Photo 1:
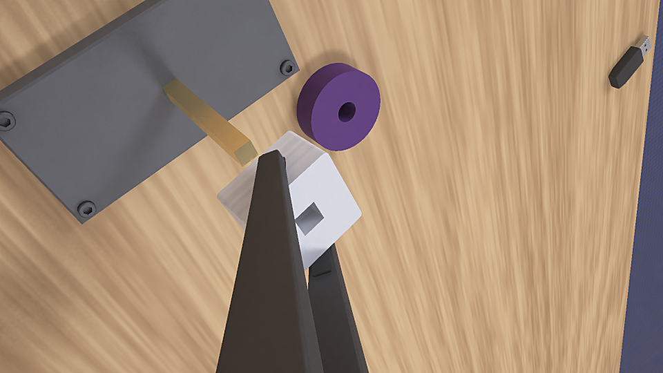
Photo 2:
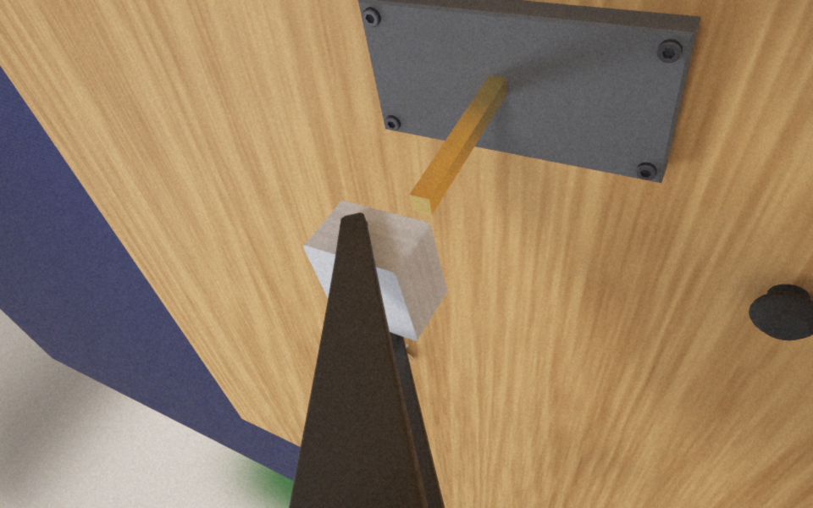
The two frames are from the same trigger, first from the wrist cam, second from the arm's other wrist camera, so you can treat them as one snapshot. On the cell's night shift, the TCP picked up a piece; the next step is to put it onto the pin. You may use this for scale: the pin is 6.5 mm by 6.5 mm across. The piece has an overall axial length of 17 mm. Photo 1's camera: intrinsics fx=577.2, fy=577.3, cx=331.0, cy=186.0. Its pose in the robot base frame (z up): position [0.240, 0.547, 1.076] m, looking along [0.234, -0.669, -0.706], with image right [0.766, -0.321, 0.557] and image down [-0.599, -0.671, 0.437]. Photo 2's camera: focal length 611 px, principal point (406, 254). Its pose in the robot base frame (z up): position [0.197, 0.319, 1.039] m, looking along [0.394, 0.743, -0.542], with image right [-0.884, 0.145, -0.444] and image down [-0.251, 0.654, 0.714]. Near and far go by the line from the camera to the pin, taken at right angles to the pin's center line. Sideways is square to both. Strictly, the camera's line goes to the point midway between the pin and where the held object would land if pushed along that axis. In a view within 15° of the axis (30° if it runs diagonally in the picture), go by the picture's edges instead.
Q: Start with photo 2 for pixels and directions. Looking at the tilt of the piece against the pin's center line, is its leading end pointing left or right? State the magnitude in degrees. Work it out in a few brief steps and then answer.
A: Leading end at (395, 247)
10 mm back along its center line: (376, 273)
If it were straight, that would be at (377, 274)
The difference has a component of 1.8 px left
At about 3.84 px/mm, that's 1.8 / 3.84 = 0.5 mm
Its tail end leans asin(0.5 / 10) = 3° that way, so its leading end points right
So: 3° right
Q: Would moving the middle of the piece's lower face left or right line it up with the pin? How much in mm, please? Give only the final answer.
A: 0.4 mm left
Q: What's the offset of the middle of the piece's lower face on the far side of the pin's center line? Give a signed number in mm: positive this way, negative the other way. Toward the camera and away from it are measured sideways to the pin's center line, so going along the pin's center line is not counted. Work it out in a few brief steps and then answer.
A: Photo 2: leading end at (395, 247), pin at (420, 205)
Photo 1: leading end at (275, 192), pin at (246, 153)
Let g be the gap along the axis, d the offset away from photo 2's camera, and s the offset to the right in photo 2
s ≈ 0.4 mm
In photo 2 it looks 13.2 mm out along the axis: 0.79 g + 0.61 d = 13.2
In photo 1 it looks 13.6 mm out along the axis: 0.6 g - 0.57 d - 0.56 s = 13.6
Solving: g = 19.5 mm, d = -3.7 mm
So: -3.7
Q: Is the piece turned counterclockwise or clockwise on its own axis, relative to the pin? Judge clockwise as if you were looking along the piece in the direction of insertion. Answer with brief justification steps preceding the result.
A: Across its leading end, its midline runs from (353, 235) to (440, 259)
Matched to the pin, that would run from (353, 233) to (440, 262)
So it's rolled about 4° counterclockwise
So: counterclockwise
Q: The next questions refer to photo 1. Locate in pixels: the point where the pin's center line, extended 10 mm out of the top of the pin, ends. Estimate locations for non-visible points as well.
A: (261, 166)
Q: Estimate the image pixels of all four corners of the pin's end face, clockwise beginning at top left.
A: (233, 152), (250, 139), (258, 154), (242, 166)
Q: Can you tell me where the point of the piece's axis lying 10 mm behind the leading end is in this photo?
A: (294, 207)
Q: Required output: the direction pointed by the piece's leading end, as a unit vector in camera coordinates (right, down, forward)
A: [-0.60, -0.40, 0.69]
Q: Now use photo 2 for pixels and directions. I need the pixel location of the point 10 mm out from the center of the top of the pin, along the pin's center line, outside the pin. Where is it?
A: (405, 228)
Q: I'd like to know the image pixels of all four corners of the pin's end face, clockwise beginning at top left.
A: (409, 194), (429, 199), (431, 215), (412, 210)
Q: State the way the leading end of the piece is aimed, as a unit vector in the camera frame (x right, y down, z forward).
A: [0.49, -0.70, 0.52]
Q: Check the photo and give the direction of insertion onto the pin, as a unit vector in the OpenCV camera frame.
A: [0.44, -0.71, 0.54]
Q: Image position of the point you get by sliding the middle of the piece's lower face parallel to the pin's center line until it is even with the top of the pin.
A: (426, 199)
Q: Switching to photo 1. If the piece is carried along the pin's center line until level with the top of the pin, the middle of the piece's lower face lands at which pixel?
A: (244, 164)
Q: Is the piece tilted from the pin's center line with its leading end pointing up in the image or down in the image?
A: down
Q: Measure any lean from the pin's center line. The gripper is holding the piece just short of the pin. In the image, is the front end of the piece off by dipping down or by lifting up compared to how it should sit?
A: down
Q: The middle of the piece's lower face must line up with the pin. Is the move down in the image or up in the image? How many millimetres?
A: 2.9 mm up
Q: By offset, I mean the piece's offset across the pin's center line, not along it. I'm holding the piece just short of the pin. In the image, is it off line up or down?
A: down
